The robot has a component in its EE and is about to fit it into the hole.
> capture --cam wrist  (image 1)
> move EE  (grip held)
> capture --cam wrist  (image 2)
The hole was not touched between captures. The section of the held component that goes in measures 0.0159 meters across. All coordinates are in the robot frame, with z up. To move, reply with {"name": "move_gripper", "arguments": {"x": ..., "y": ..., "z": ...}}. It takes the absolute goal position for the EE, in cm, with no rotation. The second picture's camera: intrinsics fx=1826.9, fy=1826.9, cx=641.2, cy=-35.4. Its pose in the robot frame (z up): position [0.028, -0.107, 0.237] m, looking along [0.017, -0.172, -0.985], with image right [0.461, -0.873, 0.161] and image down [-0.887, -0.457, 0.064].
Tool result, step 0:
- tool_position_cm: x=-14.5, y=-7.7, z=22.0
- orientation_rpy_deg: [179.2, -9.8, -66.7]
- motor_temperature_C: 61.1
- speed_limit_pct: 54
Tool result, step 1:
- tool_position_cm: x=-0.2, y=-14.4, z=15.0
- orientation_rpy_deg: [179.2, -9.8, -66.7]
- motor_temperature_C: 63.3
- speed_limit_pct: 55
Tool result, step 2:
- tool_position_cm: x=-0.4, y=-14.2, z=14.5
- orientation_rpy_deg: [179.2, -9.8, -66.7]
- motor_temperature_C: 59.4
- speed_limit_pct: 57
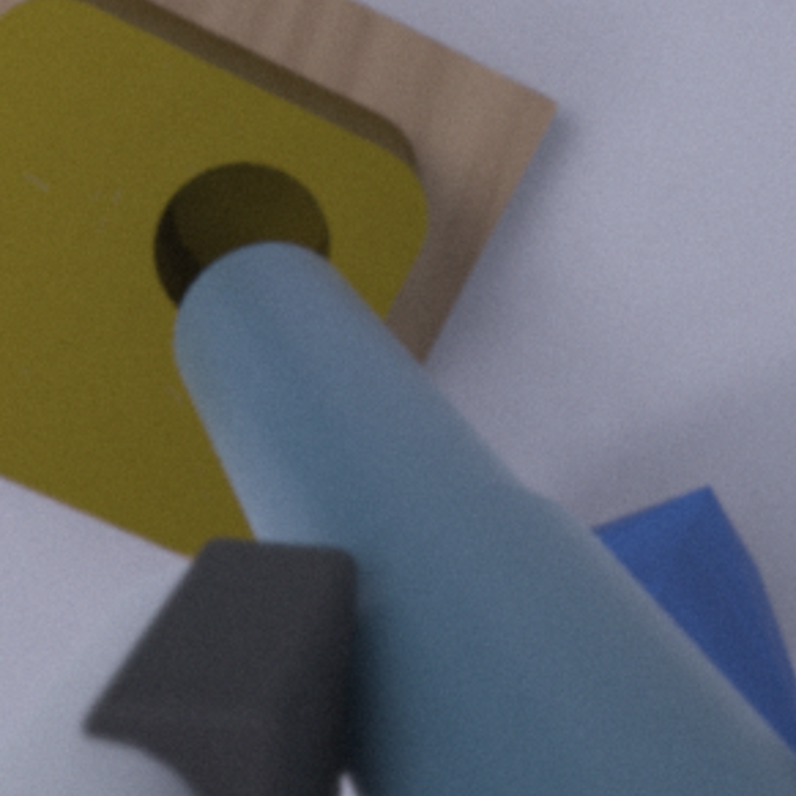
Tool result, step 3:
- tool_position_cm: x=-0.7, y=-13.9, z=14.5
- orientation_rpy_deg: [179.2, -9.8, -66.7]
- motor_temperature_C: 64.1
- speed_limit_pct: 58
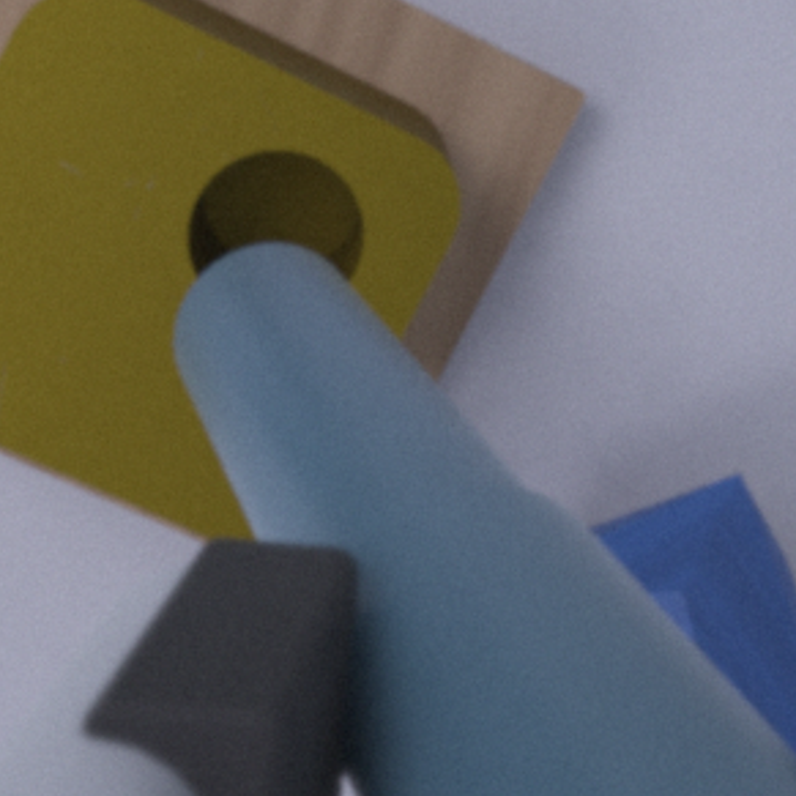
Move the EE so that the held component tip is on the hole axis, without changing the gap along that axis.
{"name": "move_gripper", "arguments": {"x": -0.8, "y": -13.9, "z": 14.5}}
